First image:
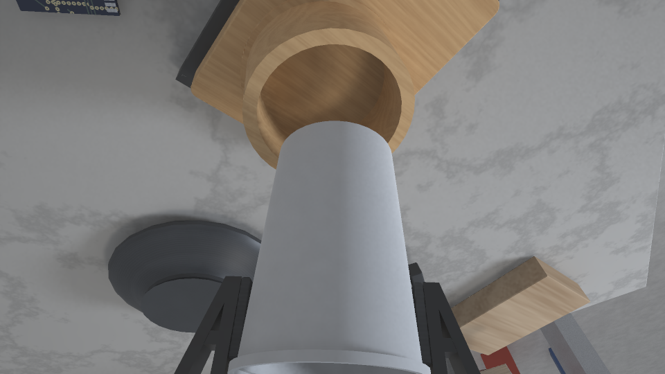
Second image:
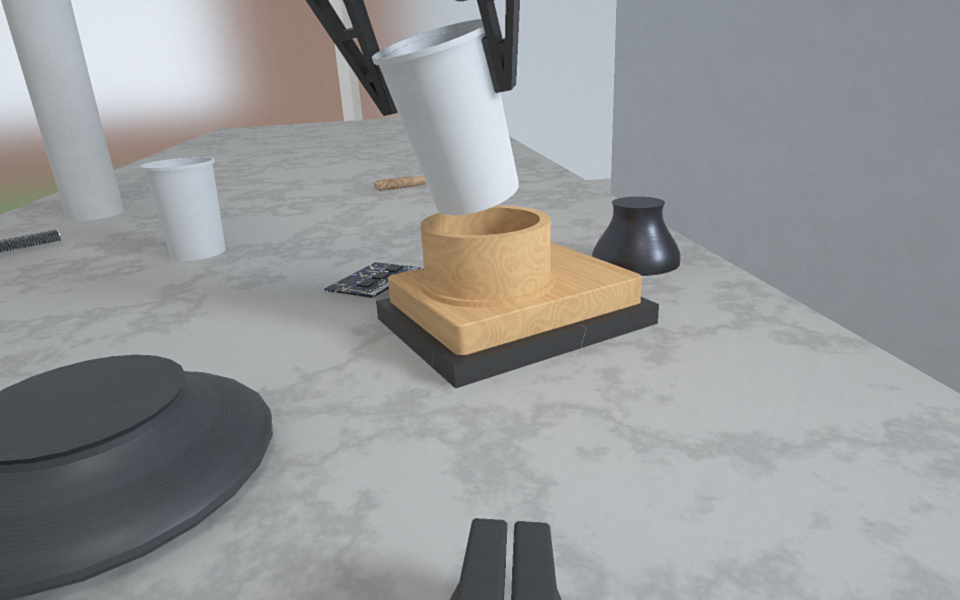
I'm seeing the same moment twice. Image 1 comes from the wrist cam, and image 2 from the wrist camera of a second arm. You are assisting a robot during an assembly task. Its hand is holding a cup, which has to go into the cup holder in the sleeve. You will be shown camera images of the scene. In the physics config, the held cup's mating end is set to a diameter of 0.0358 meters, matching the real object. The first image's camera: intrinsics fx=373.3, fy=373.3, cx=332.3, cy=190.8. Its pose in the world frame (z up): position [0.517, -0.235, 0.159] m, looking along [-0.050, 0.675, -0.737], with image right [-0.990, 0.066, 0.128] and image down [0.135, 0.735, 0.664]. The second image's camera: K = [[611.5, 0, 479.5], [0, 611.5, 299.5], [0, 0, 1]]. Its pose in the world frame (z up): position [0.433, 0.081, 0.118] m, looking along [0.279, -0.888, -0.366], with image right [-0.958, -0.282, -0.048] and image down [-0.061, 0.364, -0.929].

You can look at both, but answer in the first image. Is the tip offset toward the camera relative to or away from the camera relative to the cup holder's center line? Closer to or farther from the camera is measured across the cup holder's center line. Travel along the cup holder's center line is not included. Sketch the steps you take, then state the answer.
The first image: tip at [335, 160], cup holder at [330, 117]
The second image: tip at [477, 194], cup holder at [485, 220]
Let g be the gap along the axis, d the offset away from the first image's camera, and s the offset to the right in the first image
s ≈ -1.5 mm
In the first image it looks 13.8 mm out along the axis: 0.52 g + 0.85 d + 0.01 s = 13.8
In the second image it looks 10.7 mm out along the axis: 0.97 g - 0.24 d - 0.04 s = 10.7
Solving: g = 13.0 mm, d = 8.3 mm
Answer: away
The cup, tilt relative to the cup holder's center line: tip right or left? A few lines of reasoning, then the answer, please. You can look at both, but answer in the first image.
Tip at [335, 160]
50 mm back along its center line: [331, 320]
If it were straight, that would be at [365, 297]
The difference has a component of 41.3 px left
At about 4.28 px/mm, that's 41.3 / 4.28 = 9.6 mm
Its rear end leans asin(9.6 / 50) = 11° that way, so its tip points right
Answer: right
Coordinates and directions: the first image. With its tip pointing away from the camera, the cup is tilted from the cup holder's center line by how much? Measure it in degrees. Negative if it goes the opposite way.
-12
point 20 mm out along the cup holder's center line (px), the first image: [339, 152]
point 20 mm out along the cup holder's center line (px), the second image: [483, 174]
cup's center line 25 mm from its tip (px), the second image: [460, 137]
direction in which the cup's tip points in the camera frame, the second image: [0.27, 0.82, 0.51]
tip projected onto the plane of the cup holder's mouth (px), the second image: [478, 225]
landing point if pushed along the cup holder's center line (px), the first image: [330, 138]
